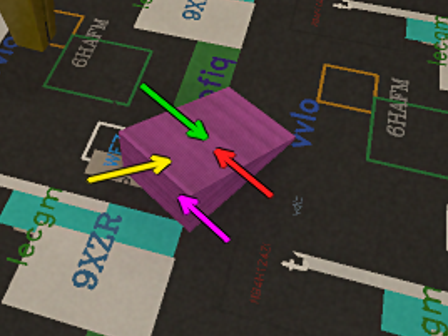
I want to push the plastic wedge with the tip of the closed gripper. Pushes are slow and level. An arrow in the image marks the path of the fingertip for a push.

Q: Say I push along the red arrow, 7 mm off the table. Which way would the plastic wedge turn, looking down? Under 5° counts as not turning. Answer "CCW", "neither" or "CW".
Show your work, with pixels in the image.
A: The push goes from (270, 195) to (217, 151).
In the image, it goes mostly left.
The center of mass is at (195, 154). Projected to the push's height, it's at (195, 161).
The push's line passes above the center of mass.
Pushing left, above the center of mass, turns it counterclockwise.
Answer: CCW
